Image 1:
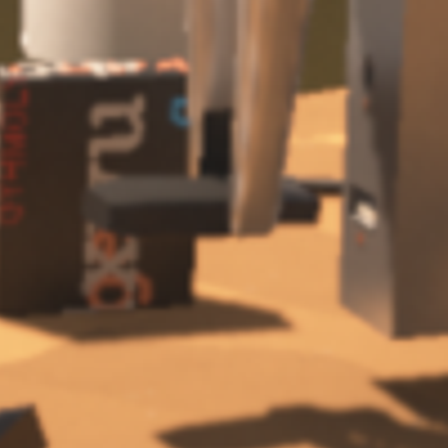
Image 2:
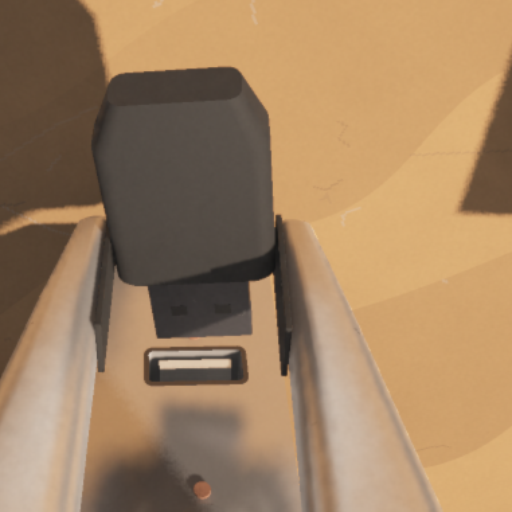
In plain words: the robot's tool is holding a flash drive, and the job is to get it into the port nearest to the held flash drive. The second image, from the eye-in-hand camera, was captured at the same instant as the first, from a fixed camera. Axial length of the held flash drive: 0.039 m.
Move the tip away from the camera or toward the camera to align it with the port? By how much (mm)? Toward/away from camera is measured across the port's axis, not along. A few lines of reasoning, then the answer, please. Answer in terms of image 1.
Image 1: tip at (308, 204), port at (362, 207)
Image 2: tip at (204, 323), port at (195, 365)
Let g be the gap along the axis, d the offset away from image 1's camera, and s the offset downward in image 1
s ≈ -1.2 mm
In image 1 it looks 9.3 mm out along the axis: 0.95 g + 0.32 d = 9.3
In image 2 it looks 1.0 mm across the axis (right is positive): 0.96 d - 0.26 s = 1.0
Solving: g = 9.5 mm, d = 0.7 mm
So: toward, 0.7 mm

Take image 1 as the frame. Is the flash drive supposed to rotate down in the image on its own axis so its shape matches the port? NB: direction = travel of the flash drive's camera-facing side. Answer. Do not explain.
no

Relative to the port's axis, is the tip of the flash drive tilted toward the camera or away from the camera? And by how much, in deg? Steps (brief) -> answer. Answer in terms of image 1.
If it were straight, the flash drive would be seen about 72° from end-on
It's seen about 66° from end-on
Its tail end leans 72 - 66 = 6° toward the camera, so its tip points away from the camera
So: away, 6°

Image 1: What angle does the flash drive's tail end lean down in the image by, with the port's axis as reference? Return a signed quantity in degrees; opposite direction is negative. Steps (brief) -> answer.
Tip at (308, 204)
30 mm back along its center line: (145, 208)
If it were straight, that would be at (139, 216)
The difference has a component of 7.3 px up in the image
At about 5.99 px/mm, that's 7.3 / 5.99 = 1.2 mm
Its tail end leans asin(1.2 / 30) = 2° that way, so its tip points down in the image
So: -2

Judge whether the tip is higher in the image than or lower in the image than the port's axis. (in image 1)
higher

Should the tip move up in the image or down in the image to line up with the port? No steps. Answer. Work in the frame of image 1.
down
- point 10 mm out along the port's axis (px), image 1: (307, 211)
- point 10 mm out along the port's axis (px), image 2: (196, 315)
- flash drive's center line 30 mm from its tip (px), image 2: (182, 150)
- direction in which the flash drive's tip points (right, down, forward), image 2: [0.10, 0.76, 0.65]
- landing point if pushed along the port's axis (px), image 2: (203, 371)
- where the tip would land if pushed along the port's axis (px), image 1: (360, 201)

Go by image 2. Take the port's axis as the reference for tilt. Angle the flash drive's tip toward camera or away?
toward

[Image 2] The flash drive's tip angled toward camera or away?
away
